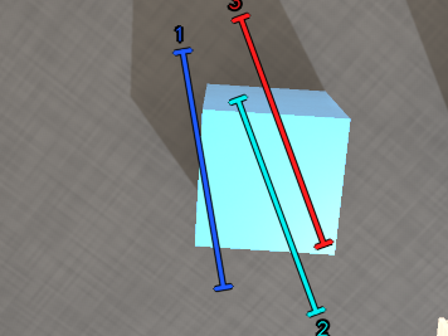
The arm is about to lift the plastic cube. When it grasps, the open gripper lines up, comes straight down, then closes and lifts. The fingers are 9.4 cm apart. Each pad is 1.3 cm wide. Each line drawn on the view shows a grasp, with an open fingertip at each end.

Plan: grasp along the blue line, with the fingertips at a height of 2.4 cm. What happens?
It's held firmly, and lifts cleanly.
